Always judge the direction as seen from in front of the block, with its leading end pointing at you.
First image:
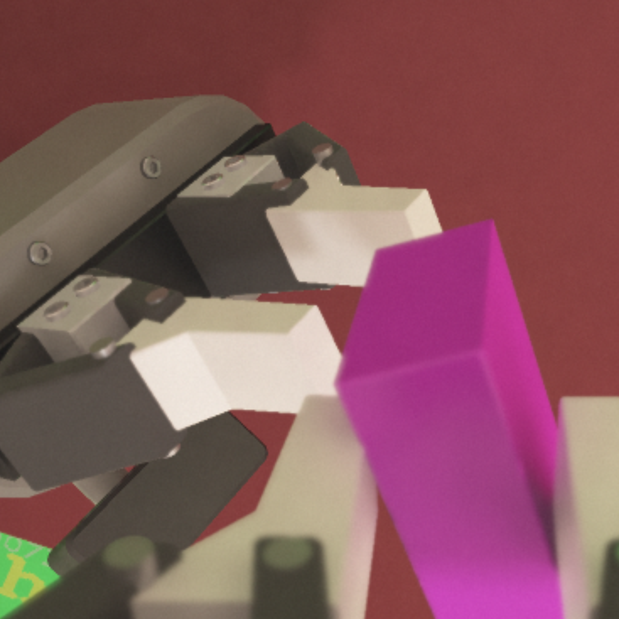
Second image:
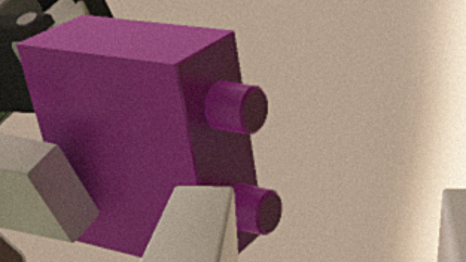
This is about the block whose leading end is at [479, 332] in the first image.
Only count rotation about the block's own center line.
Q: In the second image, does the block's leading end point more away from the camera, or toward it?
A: Toward
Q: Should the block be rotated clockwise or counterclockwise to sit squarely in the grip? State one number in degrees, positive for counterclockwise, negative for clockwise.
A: 17
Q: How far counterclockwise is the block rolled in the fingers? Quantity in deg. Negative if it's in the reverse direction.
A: -17
